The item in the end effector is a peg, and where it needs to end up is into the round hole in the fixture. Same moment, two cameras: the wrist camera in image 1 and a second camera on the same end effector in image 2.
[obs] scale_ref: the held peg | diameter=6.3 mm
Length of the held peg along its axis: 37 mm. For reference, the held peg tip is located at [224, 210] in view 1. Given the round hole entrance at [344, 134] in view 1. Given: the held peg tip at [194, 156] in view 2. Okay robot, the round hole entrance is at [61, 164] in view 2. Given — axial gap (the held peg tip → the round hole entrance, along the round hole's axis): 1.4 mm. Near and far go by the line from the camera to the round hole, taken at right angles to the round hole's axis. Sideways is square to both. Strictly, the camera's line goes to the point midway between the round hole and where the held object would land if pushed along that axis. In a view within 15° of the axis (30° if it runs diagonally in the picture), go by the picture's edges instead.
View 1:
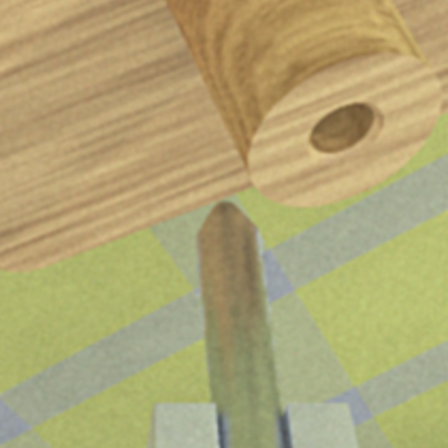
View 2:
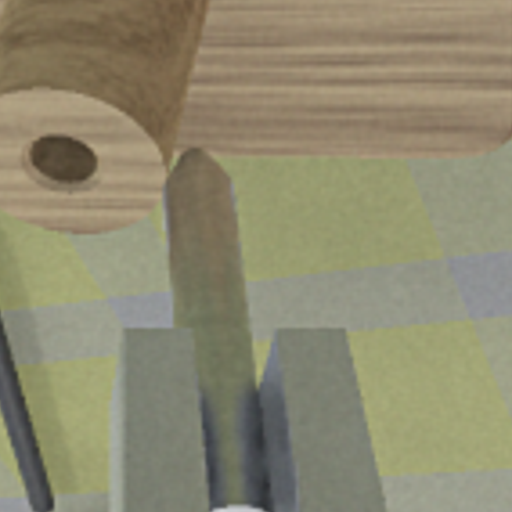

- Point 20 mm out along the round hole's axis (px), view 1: [427, 290]
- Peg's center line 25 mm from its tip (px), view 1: [247, 419]
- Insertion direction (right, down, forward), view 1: [-0.25, -0.82, 0.52]
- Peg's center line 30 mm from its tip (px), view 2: [224, 445]
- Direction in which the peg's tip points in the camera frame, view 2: [0.00, -0.84, 0.54]
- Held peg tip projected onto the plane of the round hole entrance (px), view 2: [196, 145]
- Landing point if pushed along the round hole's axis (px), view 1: [219, 200]
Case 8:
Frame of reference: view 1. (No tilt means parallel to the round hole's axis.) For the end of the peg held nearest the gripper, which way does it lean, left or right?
left
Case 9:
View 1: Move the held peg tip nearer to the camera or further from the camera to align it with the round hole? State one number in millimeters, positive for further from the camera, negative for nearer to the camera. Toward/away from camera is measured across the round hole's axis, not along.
0.0
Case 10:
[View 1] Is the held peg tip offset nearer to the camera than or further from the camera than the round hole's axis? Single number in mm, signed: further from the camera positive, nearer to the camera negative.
0.0
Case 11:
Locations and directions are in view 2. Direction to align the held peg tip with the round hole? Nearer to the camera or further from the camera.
Further
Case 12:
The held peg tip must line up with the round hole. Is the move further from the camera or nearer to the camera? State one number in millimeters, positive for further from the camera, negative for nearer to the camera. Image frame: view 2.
6.8
